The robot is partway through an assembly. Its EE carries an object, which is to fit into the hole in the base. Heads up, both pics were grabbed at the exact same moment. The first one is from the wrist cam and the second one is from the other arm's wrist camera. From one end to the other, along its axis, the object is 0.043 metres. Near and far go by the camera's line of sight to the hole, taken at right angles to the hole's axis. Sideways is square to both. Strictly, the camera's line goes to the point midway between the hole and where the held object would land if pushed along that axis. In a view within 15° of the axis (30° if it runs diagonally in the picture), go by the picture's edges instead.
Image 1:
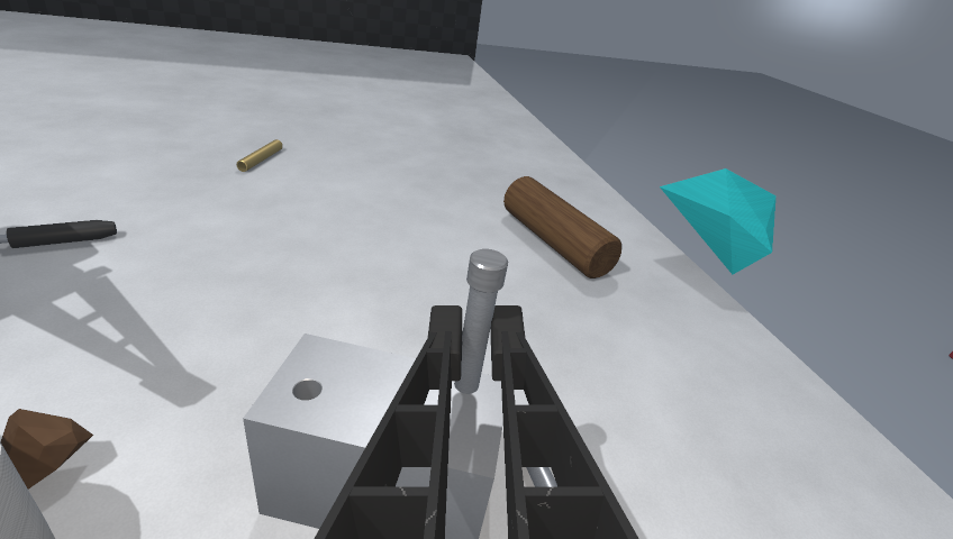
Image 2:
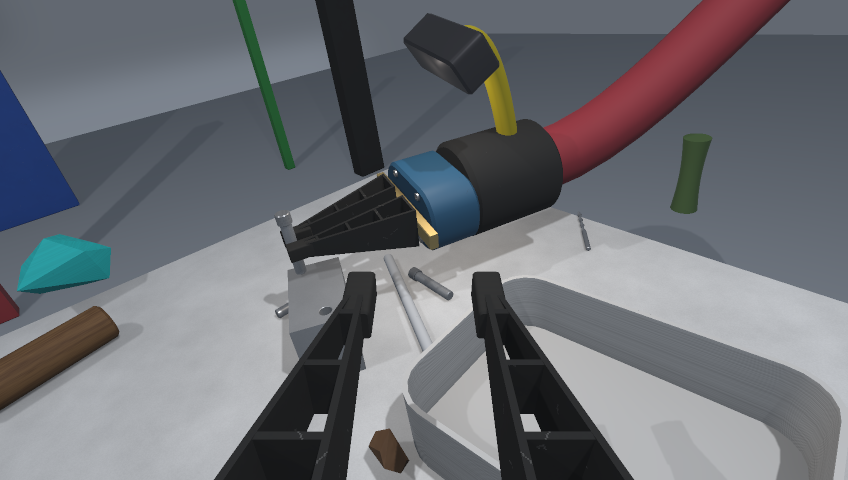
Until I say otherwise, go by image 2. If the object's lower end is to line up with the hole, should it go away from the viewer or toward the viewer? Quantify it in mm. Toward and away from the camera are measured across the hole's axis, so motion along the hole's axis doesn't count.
toward, 43.2 mm

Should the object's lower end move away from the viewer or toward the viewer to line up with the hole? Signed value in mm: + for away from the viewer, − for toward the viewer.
-43.2

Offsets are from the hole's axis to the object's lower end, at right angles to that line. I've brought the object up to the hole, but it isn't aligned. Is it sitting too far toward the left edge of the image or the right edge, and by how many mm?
The left edge, 6.2 mm

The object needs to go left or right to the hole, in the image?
Right
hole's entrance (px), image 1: (307, 389)
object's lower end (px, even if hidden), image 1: (466, 385)
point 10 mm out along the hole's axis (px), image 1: (305, 362)
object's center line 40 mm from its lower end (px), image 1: (487, 269)
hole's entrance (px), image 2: (325, 310)
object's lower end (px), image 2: (301, 271)
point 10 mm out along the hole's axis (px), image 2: (321, 297)
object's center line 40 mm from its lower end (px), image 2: (283, 217)
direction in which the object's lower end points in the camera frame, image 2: [0.13, 0.85, 0.52]
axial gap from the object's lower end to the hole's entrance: 3.3 mm
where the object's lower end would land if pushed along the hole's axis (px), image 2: (302, 276)
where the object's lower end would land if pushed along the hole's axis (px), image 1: (464, 394)
